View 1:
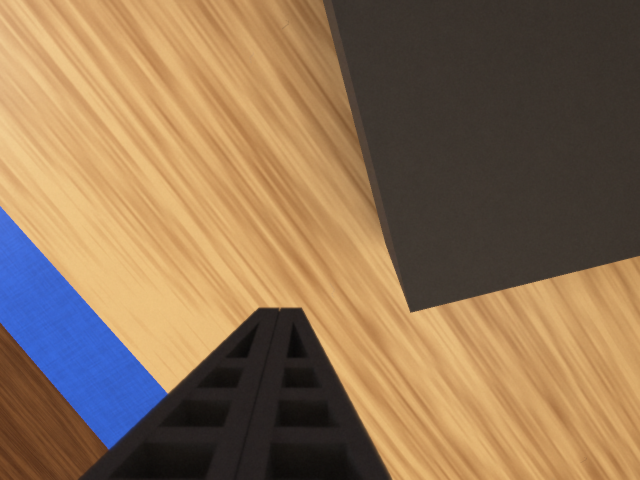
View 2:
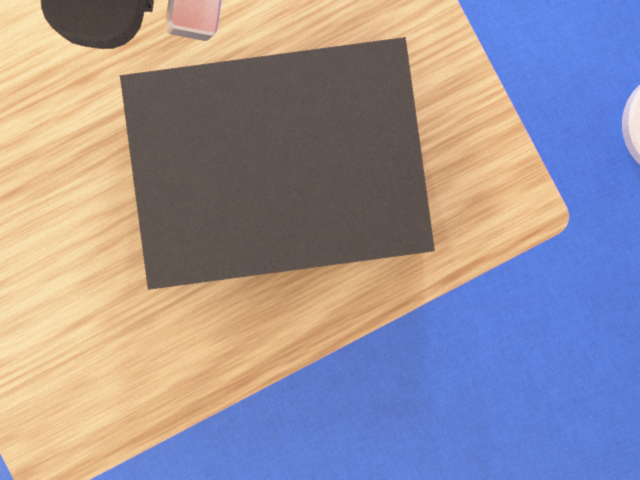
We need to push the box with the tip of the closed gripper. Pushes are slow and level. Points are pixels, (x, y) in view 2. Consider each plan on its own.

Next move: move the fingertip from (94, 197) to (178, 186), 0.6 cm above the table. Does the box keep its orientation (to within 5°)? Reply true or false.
true

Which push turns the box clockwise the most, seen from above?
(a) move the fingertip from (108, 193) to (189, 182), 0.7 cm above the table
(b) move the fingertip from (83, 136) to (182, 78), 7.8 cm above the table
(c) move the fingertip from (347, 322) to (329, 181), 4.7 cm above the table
(b)

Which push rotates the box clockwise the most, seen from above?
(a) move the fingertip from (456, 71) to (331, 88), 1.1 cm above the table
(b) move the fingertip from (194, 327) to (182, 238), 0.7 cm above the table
(b)
